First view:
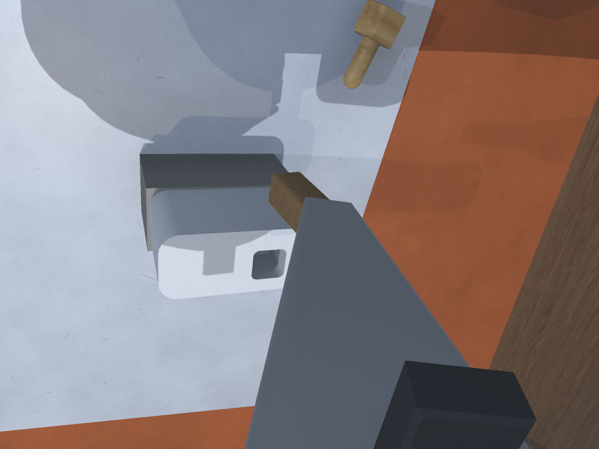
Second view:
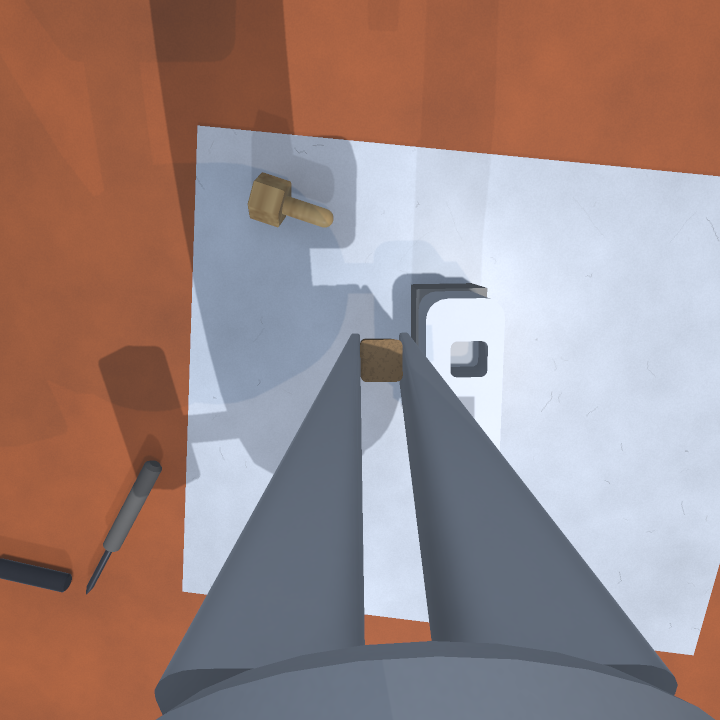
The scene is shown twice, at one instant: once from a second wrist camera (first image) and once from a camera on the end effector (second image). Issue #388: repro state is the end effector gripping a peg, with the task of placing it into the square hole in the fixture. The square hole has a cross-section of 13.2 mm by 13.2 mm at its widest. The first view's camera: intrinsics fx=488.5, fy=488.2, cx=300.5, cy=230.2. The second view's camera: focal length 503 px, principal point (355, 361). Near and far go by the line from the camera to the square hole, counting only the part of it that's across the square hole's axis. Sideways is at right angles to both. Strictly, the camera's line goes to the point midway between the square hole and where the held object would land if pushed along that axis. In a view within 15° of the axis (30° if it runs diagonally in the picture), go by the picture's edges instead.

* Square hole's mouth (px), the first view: (268, 264)
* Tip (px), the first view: (285, 187)
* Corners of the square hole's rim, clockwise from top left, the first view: (253, 251), (287, 248), (283, 277), (251, 280)
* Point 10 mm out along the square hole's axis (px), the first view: (276, 279)
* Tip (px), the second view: (376, 355)
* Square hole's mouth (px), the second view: (469, 359)
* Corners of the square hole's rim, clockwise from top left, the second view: (450, 341), (488, 341), (487, 377), (450, 377)
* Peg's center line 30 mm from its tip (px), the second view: (380, 359)
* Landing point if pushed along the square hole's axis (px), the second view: (376, 354)
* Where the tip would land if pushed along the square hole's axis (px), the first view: (284, 186)

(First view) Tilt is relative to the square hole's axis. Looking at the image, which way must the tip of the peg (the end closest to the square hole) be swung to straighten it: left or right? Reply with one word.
right

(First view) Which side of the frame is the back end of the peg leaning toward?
Right

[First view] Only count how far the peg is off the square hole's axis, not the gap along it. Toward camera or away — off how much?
26.5 mm toward the camera.

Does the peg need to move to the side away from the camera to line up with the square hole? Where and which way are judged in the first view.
Yes

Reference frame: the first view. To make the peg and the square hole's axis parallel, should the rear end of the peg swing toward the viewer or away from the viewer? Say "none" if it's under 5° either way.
Toward

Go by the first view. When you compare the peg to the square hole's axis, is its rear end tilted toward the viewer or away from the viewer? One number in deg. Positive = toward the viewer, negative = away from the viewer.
-7

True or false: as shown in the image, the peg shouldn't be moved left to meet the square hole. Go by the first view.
False

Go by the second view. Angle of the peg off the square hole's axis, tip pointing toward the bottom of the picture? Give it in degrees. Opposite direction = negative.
9

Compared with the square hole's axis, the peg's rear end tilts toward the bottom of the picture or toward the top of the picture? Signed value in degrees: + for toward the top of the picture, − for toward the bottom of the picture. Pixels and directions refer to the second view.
9
